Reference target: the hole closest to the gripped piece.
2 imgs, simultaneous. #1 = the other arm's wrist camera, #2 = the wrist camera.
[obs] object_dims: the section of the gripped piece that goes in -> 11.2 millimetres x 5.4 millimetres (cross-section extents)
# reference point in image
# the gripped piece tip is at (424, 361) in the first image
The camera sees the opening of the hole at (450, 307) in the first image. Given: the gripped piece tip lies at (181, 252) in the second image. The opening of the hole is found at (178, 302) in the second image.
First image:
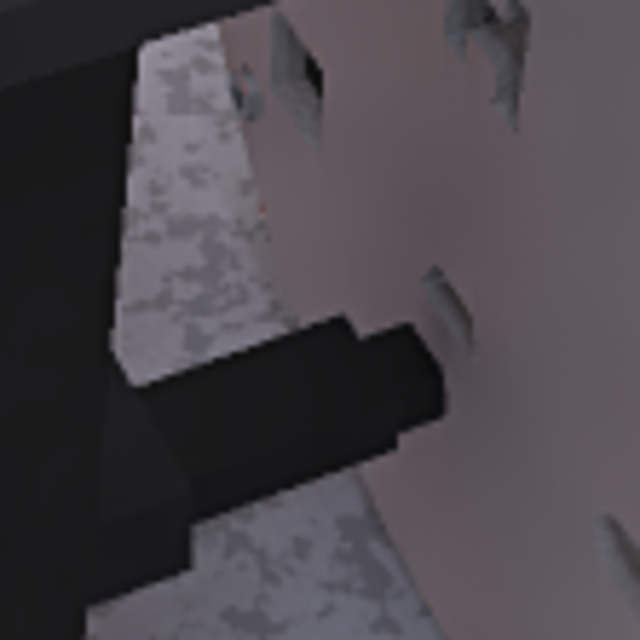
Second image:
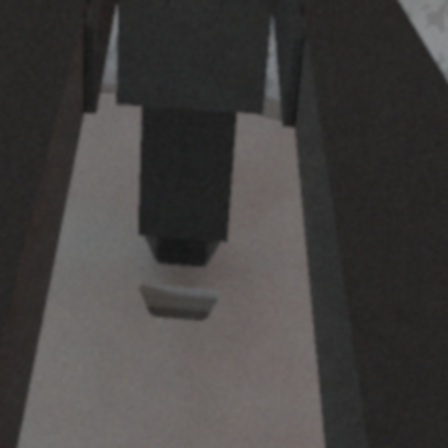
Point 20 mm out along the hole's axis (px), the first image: (265, 371)
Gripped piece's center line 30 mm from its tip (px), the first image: (150, 461)
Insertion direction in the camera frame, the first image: [0.91, -0.32, 0.25]
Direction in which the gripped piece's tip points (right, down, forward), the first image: [0.91, -0.33, 0.26]
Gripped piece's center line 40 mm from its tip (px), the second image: (194, 14)
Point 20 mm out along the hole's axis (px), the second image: (186, 189)
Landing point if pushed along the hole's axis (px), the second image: (180, 264)
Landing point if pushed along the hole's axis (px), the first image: (444, 354)
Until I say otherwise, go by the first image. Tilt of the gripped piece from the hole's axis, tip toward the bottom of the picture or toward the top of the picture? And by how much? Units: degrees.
Up, 0.6°
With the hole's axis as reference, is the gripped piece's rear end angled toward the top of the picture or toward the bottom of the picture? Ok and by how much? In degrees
Down, 0.6°
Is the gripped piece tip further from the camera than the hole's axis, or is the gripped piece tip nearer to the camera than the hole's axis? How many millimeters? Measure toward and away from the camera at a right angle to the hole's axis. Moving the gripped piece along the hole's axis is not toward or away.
Further, 6 mm
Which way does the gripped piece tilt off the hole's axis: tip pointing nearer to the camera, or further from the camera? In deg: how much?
Further, 0.5°
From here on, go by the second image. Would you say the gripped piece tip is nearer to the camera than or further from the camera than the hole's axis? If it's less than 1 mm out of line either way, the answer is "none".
Further
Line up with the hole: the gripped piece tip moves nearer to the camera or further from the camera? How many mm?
Nearer, 7 mm
